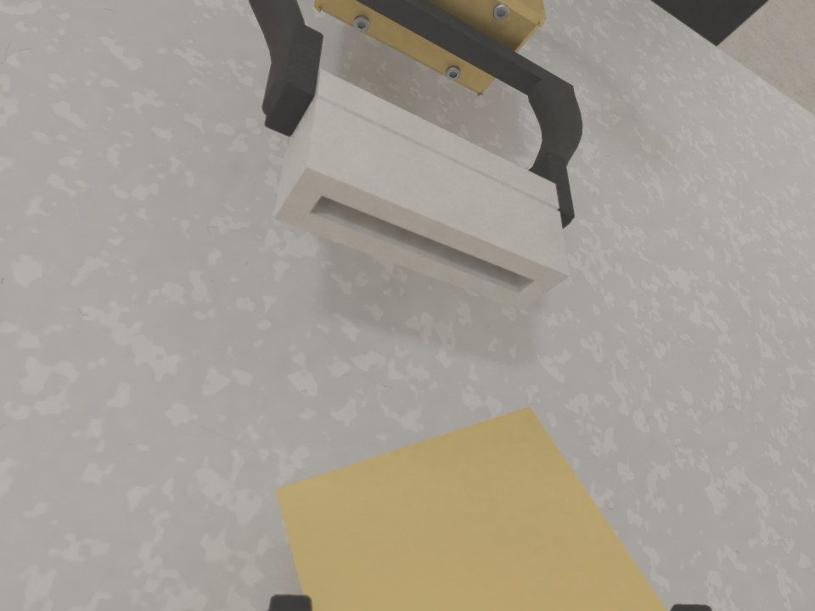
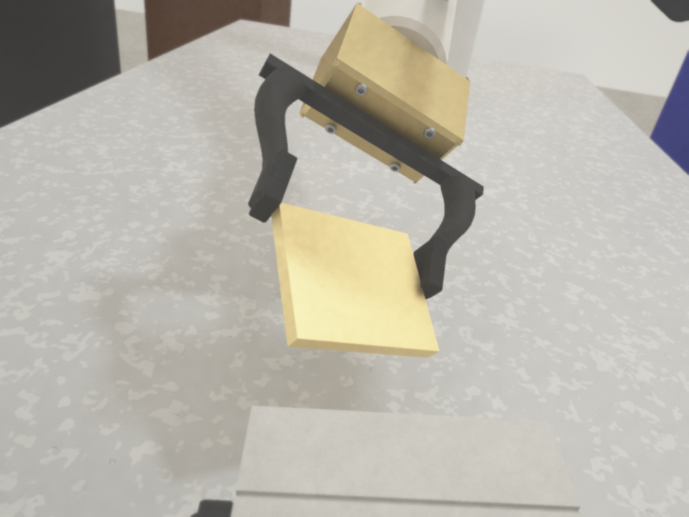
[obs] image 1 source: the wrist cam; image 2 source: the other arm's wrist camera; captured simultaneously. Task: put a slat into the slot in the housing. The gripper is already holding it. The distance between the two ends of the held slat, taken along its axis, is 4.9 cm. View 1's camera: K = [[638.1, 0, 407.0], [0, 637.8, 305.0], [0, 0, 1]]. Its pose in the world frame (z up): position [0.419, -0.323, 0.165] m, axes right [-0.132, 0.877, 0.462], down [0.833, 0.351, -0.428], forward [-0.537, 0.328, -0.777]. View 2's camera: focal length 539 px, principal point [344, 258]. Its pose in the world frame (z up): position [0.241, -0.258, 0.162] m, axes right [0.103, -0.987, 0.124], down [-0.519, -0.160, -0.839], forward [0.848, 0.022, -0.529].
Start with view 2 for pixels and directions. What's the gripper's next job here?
Swing the slat's rear end 8° right and 25° to the far side, pivoting on its leading end. Roll it 28° clockwise, as seen from its rear end. Shift the slat 6.2 mm right and 13.9 mm to the near side. Then slide it straight in.

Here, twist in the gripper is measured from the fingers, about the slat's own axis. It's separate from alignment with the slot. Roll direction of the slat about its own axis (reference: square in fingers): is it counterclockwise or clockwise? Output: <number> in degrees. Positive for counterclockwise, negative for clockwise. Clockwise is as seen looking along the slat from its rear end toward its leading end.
+3

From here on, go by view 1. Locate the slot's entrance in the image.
[429, 249]

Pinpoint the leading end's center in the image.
[409, 453]

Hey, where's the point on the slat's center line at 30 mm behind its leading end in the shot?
[470, 585]

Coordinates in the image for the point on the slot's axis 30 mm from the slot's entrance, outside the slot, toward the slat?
[430, 365]

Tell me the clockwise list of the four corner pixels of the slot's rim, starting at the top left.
[321, 195], [535, 280], [518, 293], [309, 212]

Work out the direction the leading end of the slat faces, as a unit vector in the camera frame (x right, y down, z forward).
[-0.36, -0.63, 0.69]

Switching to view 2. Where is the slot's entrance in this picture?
[397, 437]

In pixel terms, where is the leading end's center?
[369, 349]

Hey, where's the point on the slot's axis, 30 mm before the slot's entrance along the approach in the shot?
[390, 347]

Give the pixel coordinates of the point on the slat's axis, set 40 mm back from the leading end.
[348, 244]

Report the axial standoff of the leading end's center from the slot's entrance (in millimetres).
43.4 mm

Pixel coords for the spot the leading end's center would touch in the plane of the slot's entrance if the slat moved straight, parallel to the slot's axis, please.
[374, 472]

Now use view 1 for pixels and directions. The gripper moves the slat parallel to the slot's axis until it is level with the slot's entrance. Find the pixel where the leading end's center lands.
[411, 285]
